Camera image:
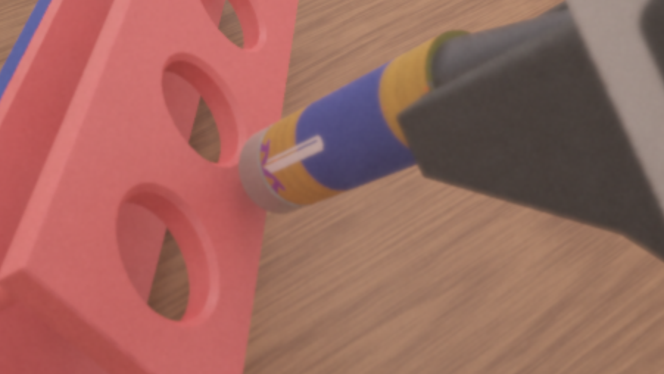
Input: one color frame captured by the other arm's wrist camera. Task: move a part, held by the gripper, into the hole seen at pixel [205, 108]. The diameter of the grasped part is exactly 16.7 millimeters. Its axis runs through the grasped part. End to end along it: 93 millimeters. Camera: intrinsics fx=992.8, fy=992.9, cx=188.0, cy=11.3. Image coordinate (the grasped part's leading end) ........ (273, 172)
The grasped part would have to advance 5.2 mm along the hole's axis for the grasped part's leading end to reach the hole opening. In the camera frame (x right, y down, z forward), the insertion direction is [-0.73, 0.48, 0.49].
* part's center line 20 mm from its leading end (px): (329, 147)
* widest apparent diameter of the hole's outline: 114 px
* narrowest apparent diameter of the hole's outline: 59 px
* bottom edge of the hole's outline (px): (233, 159)
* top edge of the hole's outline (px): (177, 58)
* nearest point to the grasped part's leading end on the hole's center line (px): (224, 97)
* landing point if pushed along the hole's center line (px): (253, 183)
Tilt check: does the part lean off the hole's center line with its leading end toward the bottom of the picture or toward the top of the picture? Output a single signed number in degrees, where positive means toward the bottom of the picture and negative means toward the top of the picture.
0
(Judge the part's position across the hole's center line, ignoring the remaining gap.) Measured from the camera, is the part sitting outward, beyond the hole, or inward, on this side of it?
Outward
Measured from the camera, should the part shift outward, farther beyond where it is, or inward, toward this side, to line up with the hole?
Inward
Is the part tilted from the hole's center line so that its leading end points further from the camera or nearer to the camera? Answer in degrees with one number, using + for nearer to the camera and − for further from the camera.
-27
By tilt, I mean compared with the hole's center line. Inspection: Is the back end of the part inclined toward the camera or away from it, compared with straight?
The back end is inclined 27° toward the camera.
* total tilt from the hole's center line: 27°
